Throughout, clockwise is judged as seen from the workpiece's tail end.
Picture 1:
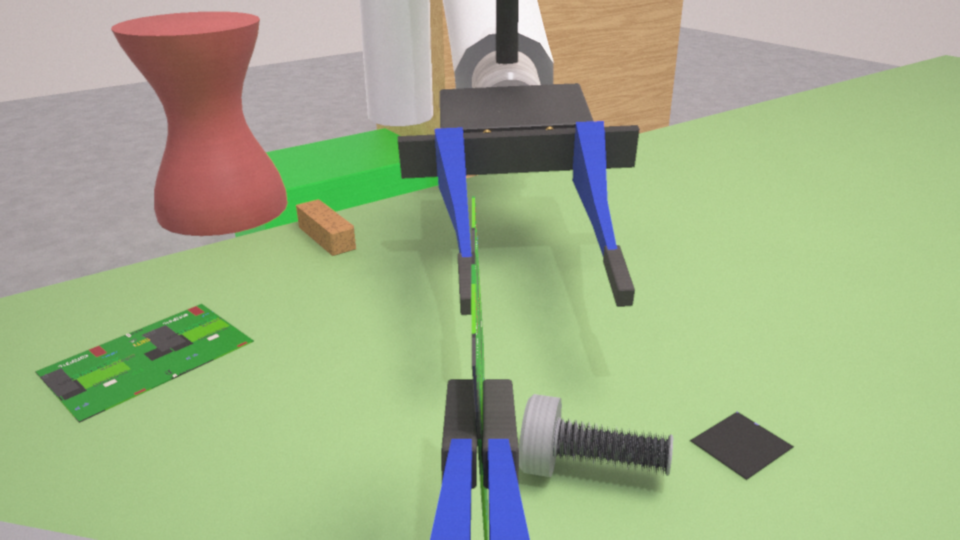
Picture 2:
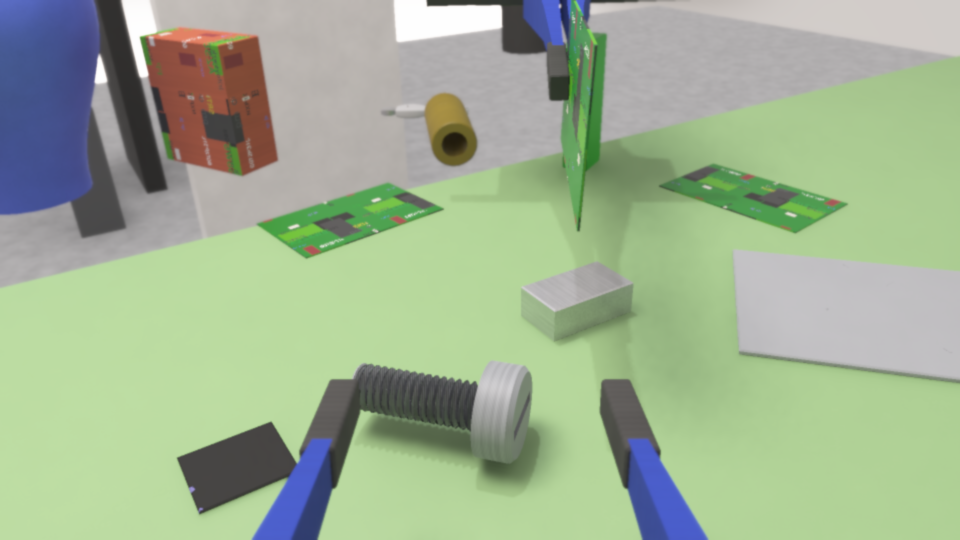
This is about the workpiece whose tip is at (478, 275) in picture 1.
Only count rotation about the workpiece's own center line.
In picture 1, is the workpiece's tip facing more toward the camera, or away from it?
Away

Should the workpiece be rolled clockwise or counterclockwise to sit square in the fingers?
Clockwise
